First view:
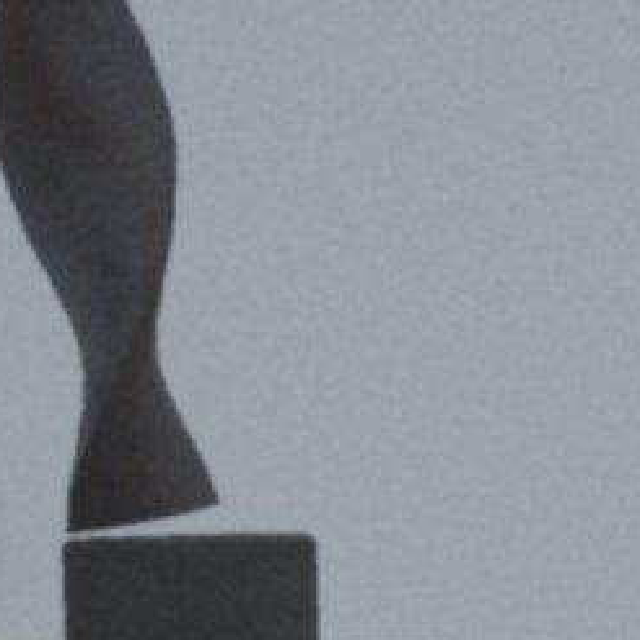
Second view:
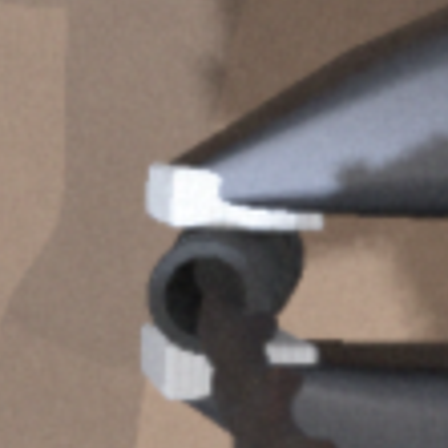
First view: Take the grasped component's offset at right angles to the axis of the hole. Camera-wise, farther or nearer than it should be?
Nearer
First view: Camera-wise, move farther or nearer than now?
Farther
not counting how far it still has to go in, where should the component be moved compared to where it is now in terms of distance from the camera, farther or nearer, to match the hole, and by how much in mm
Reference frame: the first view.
farther, 2.8 mm
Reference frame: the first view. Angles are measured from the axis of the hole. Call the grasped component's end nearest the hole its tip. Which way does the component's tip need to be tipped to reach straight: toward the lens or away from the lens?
Toward the lens, by 10°.
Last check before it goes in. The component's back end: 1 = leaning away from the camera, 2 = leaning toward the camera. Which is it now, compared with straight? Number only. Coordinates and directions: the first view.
2
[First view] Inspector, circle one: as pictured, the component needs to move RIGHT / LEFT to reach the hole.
Right
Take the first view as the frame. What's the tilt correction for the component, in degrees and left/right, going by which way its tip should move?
7° left
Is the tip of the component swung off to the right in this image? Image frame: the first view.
Yes.
